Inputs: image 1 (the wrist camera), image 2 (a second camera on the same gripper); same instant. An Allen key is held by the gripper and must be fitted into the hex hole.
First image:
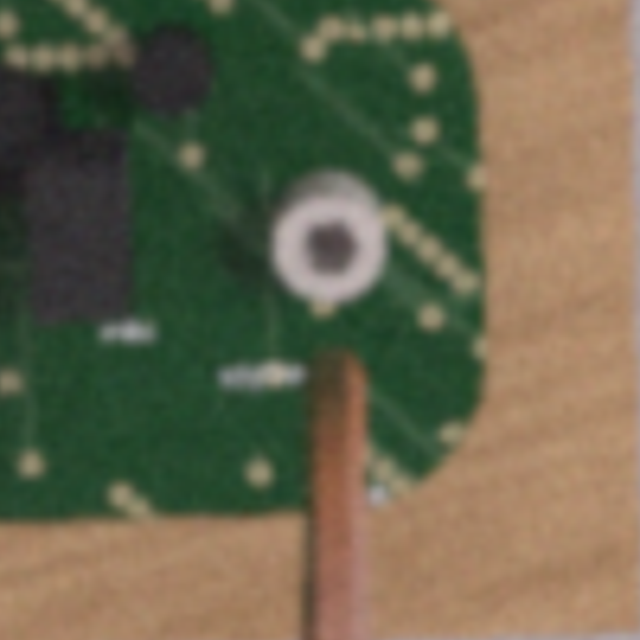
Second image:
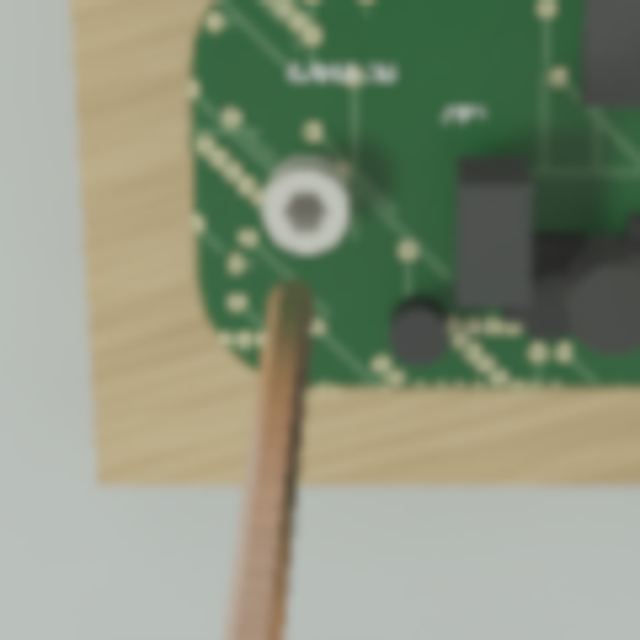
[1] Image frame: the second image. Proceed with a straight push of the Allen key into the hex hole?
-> Yes. It's lined up and straight, so push it straight in.
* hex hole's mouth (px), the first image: [329, 248]
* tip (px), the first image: [333, 371]
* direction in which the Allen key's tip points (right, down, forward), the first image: [0.04, -0.26, 0.96]
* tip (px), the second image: [293, 297]
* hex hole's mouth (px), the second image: [305, 212]
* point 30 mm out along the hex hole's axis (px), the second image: [291, 338]
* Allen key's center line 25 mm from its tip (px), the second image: [278, 424]
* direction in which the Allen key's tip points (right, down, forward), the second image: [0.00, -0.44, 0.90]
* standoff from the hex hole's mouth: 21.7 mm
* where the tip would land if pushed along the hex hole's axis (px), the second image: [303, 210]
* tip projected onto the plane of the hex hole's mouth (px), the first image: [332, 250]
